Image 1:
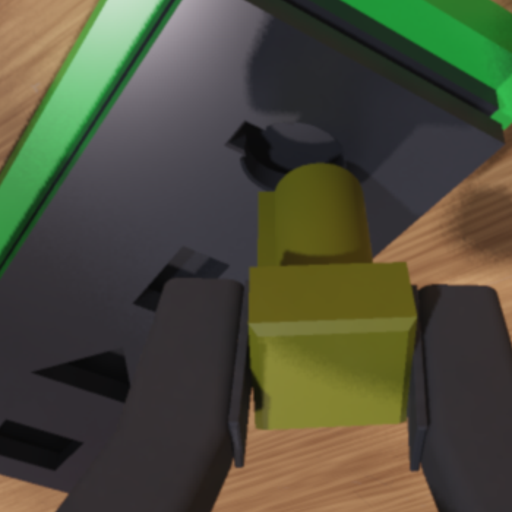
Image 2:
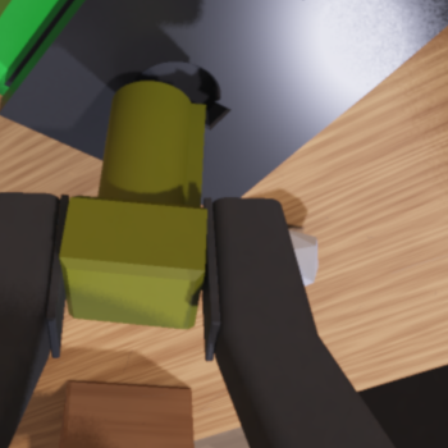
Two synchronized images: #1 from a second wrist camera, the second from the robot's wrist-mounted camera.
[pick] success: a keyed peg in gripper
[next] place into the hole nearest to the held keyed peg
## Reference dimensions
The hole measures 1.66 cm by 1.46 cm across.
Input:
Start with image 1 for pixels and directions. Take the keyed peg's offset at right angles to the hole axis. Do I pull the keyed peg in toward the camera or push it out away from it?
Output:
Pull it in toward the camera, 2.3 mm.
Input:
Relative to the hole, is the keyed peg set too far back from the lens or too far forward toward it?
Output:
Too far back from the lens, 2.3 mm.
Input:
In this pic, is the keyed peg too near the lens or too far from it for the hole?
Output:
Too far
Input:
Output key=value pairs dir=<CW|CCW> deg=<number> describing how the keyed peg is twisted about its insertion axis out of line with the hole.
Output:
dir=CCW deg=33
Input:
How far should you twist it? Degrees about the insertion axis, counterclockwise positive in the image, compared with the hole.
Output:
-33
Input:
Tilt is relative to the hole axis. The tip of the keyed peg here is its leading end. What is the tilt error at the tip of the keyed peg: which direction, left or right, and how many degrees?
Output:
Left, 5°
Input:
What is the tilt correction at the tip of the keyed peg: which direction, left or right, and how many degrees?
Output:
Right, 5°
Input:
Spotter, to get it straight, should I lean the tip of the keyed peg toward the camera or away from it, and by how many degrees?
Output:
Toward the camera, 9°
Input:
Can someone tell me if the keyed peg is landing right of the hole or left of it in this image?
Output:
It's landing right of it.
